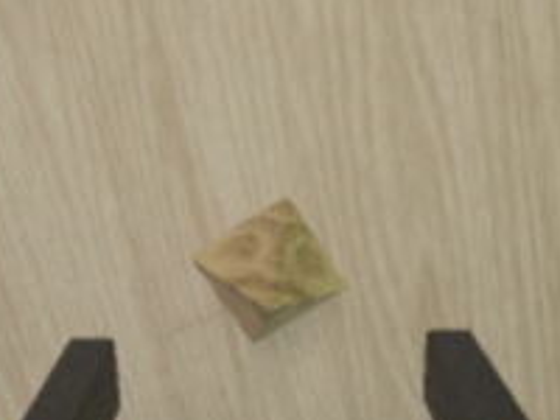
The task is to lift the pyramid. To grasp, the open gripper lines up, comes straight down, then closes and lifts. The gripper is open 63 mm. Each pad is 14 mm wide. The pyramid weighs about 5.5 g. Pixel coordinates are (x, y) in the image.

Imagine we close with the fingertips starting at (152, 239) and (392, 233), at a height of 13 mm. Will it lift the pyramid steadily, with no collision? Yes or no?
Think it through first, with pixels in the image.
Way in: clear.
The fingers overlap it by 1 mm from their tips.
They meet a corner or a slope.
That's too steep for friction to hold.
Answer: No
